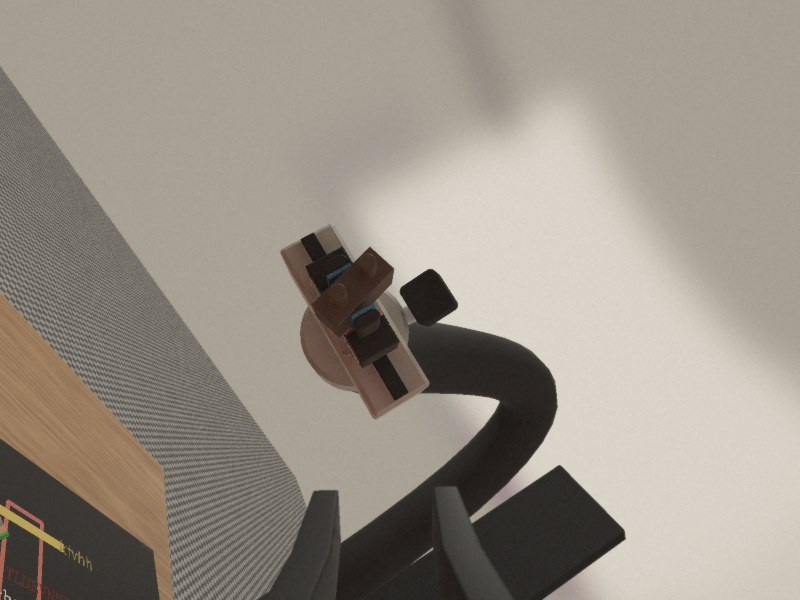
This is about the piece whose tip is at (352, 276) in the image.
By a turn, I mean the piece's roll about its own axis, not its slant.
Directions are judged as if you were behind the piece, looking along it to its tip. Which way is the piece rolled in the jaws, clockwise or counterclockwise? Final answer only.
clockwise

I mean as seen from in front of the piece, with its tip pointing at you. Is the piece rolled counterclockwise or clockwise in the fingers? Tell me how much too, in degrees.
counterclockwise, 16.4°

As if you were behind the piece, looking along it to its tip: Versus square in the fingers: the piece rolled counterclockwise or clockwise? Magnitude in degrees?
clockwise, 16.4°

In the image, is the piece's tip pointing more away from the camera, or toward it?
toward
